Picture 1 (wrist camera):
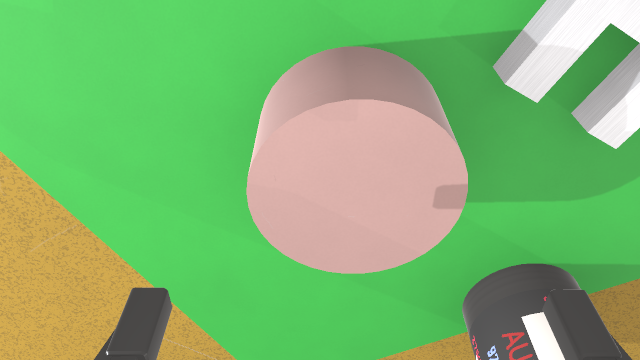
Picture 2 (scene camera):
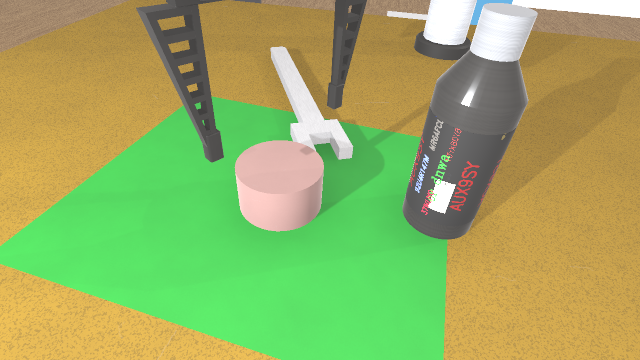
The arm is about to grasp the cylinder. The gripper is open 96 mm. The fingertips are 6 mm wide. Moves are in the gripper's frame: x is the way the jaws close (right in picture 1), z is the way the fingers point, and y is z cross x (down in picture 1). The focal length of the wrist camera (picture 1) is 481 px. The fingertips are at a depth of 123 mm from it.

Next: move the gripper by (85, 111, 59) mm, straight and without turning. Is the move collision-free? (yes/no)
no

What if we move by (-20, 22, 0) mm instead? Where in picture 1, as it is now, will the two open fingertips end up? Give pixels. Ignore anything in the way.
(114, 348) and (452, 350)

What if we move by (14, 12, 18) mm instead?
(238, 275) and (556, 276)

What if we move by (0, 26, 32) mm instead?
(207, 274) and (488, 276)

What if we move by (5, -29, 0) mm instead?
(168, 212) and (603, 214)
